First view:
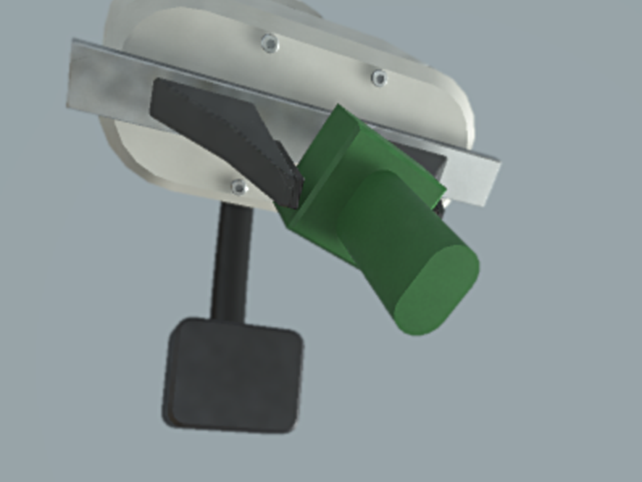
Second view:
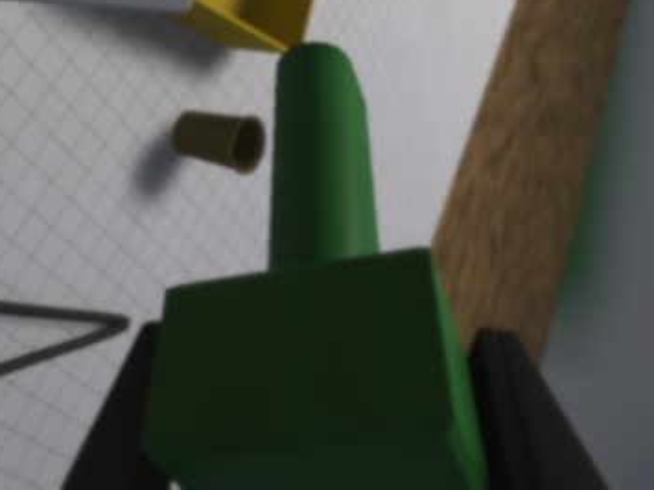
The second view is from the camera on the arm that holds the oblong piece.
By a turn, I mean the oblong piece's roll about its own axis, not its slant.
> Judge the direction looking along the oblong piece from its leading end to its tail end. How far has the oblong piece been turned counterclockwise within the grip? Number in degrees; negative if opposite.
-19
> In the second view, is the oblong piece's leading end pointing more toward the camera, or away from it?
away
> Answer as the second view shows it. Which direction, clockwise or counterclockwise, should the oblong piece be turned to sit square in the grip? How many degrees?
19° clockwise
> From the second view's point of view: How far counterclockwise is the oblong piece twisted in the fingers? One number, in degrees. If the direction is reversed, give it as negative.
19
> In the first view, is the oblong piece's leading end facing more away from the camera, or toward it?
toward
